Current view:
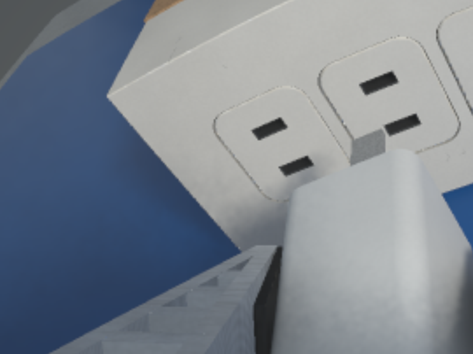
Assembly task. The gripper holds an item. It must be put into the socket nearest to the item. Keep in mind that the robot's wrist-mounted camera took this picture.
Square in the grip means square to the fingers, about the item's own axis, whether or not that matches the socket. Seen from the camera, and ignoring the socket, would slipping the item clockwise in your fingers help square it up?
Yes

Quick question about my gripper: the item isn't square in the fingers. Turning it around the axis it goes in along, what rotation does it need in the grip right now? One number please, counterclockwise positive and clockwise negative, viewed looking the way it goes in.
-27.6°

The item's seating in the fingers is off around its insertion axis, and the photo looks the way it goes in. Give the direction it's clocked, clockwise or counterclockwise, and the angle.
counterclockwise, 27.6°

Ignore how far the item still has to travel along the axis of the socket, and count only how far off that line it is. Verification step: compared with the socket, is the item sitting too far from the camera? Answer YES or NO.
NO

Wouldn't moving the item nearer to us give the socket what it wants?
No

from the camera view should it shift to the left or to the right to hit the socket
to the right

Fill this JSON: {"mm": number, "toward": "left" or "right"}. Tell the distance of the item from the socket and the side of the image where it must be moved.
{"mm": 2.0, "toward": "right"}

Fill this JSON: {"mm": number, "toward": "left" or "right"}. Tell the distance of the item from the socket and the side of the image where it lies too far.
{"mm": 2.0, "toward": "left"}
